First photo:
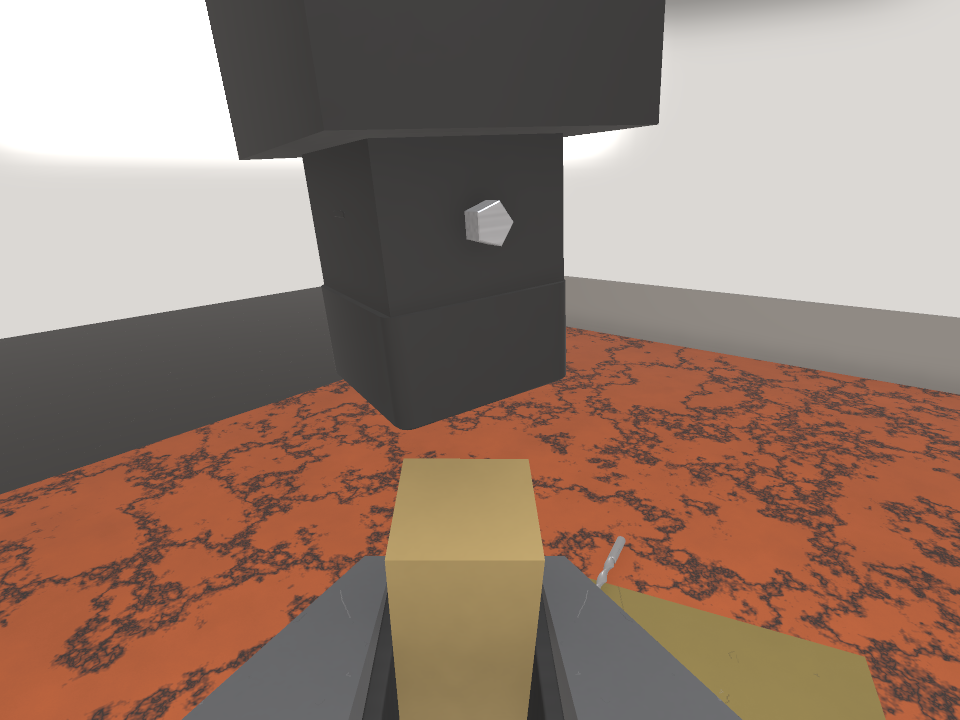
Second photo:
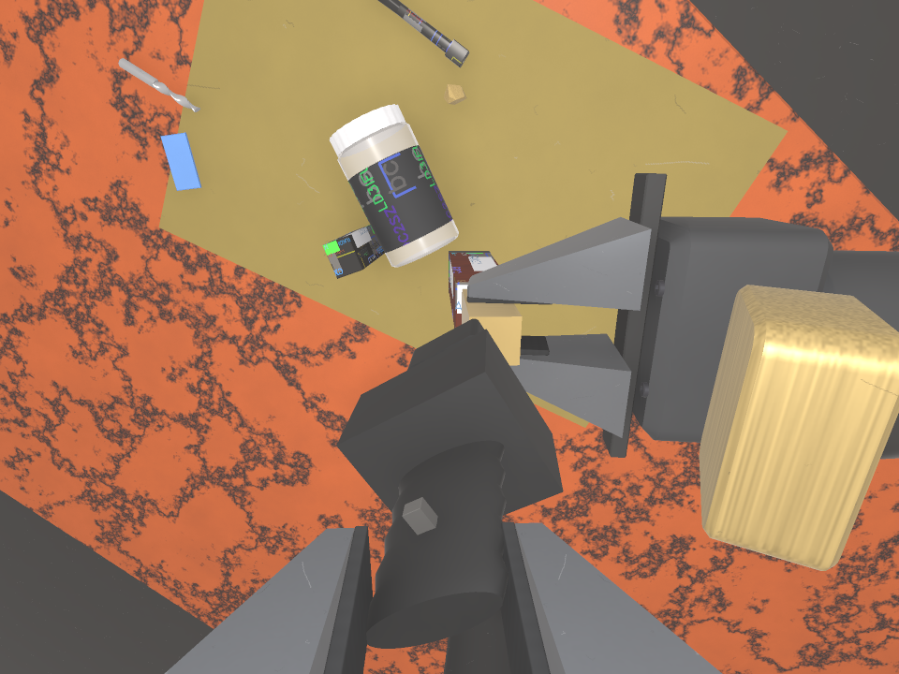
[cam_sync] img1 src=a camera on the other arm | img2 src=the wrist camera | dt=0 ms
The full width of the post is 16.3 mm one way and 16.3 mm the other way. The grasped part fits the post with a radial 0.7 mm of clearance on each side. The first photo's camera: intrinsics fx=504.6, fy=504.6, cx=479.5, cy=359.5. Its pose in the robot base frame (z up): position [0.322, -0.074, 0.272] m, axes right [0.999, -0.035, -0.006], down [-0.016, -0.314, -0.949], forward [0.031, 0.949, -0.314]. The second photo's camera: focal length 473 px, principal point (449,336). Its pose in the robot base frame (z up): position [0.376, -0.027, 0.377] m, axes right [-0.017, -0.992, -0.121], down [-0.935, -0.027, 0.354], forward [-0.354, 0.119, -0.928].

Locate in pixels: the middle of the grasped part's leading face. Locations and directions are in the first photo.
(445,374)

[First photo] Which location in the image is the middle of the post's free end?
(465,503)

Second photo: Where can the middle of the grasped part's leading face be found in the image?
(463,363)

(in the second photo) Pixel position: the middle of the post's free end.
(494,341)

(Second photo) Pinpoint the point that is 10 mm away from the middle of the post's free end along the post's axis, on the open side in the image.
(499,353)

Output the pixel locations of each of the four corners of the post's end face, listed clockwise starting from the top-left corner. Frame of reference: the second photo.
(469,317), (522,316), (519,365), (468,366)

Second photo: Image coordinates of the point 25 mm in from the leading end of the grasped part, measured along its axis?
(457,410)

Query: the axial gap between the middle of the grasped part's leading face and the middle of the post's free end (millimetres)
11.2 mm

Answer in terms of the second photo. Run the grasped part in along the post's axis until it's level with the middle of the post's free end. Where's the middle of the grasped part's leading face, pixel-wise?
(460,349)

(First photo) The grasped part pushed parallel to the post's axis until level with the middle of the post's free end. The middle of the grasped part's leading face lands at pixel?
(446,446)

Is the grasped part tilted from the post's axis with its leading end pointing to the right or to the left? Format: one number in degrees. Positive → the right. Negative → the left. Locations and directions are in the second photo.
8

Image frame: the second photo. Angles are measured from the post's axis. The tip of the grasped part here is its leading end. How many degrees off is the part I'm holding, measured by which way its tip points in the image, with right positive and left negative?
8°

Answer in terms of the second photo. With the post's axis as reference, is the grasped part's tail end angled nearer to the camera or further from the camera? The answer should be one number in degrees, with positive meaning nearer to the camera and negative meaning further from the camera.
-3

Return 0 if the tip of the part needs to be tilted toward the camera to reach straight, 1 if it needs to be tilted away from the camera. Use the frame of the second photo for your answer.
1

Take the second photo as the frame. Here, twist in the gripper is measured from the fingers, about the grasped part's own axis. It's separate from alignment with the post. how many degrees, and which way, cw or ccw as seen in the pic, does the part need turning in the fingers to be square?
32° cw

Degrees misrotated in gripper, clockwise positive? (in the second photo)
-32°

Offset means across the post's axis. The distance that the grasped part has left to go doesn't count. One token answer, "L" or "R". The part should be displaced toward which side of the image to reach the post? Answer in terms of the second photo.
R

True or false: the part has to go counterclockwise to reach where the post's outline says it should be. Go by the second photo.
False.

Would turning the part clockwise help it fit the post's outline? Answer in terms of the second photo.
Yes.

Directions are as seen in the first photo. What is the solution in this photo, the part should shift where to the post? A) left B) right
B
